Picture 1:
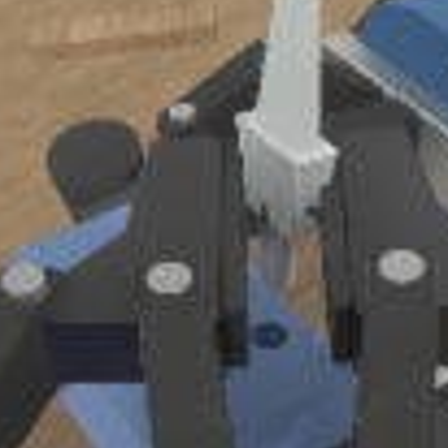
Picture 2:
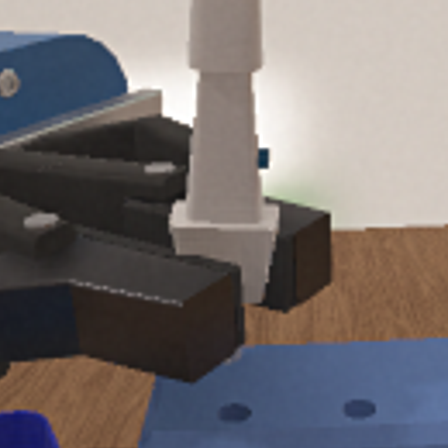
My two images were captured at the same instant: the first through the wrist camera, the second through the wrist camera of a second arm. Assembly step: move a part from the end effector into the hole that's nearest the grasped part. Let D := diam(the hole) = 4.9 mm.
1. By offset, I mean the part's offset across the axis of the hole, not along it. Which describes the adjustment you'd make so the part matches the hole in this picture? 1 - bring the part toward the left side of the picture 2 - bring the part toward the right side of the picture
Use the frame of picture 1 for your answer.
1
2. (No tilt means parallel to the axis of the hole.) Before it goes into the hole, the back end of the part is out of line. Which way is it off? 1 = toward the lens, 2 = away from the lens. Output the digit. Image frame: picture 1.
2
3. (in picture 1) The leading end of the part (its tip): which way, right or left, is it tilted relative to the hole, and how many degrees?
Left, 7°
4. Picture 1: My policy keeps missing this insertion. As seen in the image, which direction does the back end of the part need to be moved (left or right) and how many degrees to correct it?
Left, 7 degrees
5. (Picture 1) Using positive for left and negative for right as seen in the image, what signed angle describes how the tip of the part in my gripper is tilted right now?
7°
